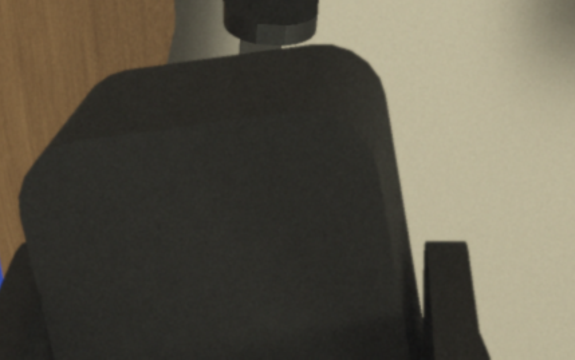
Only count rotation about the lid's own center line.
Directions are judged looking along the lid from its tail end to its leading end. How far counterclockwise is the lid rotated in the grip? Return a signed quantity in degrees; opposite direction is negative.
9
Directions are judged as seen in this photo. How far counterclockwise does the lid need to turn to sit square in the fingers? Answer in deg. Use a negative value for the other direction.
-9
